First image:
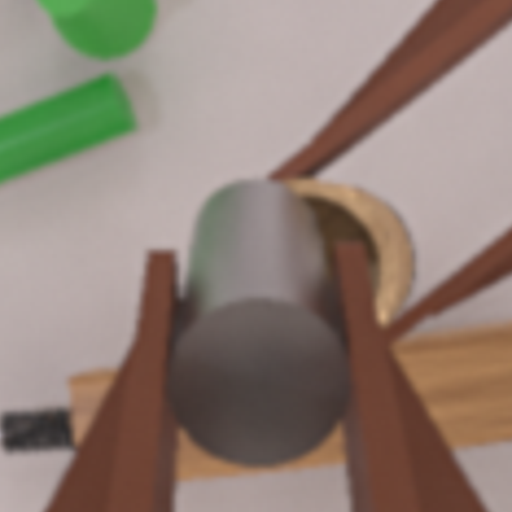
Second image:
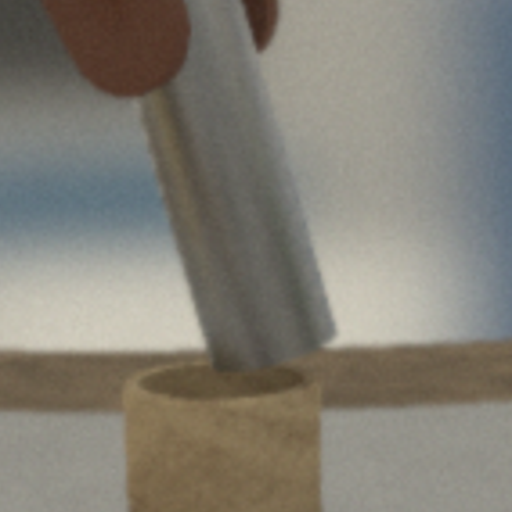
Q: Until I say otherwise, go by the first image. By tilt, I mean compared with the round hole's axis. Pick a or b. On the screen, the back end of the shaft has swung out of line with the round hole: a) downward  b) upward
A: a
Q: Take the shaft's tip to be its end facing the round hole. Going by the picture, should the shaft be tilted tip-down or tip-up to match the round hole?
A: tip-down
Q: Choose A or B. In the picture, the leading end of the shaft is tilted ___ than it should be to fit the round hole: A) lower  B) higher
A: B
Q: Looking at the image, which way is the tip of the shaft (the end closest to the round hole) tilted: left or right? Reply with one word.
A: left
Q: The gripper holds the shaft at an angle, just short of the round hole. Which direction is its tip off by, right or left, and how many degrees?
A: Left, 9.7 degrees
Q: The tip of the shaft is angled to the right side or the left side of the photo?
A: It is angled to the left side.
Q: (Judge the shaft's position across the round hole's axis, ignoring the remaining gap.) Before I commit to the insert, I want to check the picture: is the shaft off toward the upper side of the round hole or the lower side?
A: It's off toward the upper side in the picture.
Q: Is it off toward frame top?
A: Yes
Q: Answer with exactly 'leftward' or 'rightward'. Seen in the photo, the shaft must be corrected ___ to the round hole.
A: rightward
